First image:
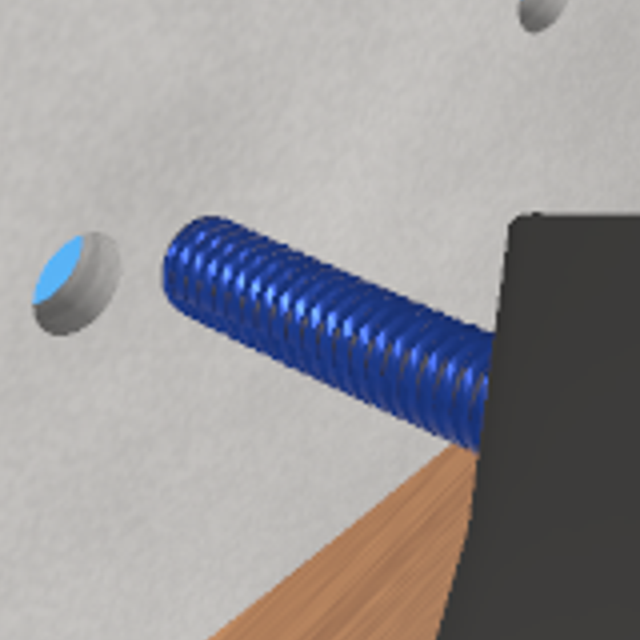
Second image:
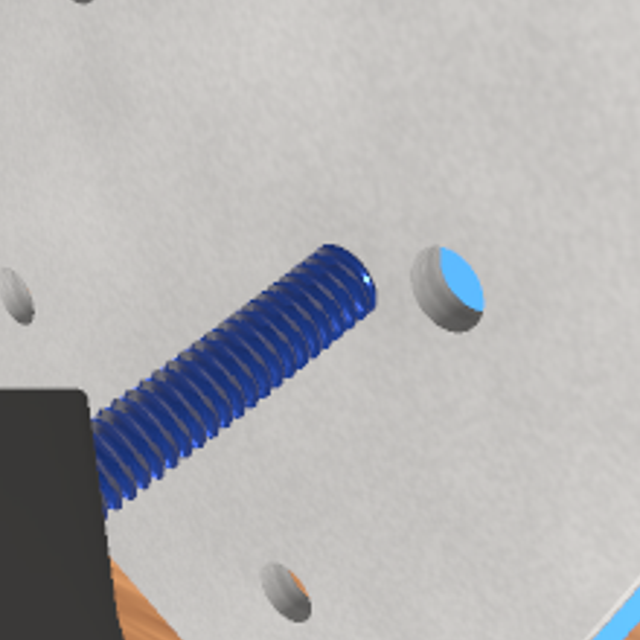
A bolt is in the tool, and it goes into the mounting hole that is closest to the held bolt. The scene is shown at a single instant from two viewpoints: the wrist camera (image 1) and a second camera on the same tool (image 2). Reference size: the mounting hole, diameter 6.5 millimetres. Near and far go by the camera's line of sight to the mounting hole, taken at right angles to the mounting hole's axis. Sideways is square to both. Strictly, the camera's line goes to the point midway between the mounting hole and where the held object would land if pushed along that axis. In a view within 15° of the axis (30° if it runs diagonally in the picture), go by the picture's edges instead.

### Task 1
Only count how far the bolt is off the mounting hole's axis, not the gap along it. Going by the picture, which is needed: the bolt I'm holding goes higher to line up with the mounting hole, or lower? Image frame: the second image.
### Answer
lower

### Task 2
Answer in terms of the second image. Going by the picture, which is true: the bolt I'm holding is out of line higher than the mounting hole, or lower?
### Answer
higher

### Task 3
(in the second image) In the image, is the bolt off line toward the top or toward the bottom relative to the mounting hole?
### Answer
Toward the top

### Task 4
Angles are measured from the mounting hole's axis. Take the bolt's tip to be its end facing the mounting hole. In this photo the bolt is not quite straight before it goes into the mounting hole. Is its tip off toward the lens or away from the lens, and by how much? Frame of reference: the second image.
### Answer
Toward the lens, 10°

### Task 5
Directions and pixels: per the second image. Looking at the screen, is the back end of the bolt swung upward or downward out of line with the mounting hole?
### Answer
downward

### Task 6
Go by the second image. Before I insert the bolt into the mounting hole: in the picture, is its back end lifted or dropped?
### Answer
Dropped

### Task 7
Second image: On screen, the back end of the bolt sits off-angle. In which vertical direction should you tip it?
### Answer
Up

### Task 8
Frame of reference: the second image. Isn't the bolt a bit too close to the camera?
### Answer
No

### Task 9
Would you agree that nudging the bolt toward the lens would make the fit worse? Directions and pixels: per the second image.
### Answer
No
